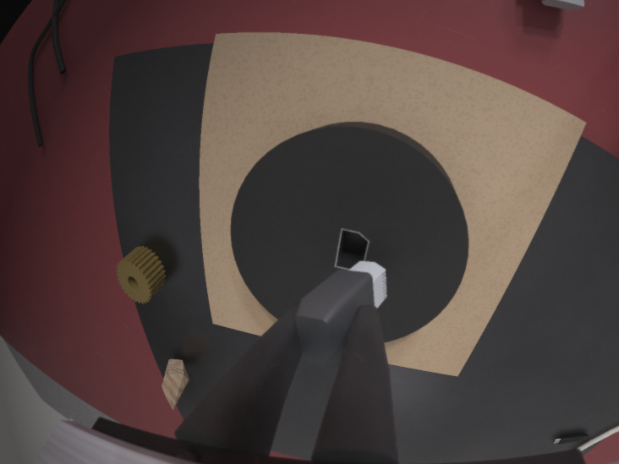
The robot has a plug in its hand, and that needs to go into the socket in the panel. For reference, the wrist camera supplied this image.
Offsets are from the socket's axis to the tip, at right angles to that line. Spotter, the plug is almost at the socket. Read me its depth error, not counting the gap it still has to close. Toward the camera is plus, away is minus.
-5.4 mm
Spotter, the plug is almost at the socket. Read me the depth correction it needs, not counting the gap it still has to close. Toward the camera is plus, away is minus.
+5.4 mm
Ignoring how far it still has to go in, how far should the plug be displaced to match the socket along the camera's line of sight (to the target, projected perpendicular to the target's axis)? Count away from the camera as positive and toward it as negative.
-5.4 mm
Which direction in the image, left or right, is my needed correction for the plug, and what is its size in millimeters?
Left, 13.0 mm
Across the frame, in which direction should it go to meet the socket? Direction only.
left
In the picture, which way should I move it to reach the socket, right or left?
left
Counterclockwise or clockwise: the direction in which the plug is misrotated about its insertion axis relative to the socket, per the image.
counterclockwise
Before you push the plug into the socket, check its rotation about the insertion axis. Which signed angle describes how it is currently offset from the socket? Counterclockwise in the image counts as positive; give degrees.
+17°
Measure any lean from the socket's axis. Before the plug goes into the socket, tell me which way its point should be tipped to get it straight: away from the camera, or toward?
Toward
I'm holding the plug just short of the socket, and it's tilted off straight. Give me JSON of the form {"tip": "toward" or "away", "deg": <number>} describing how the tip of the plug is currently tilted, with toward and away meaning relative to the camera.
{"tip": "away", "deg": 2}
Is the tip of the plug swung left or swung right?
It's swung right.
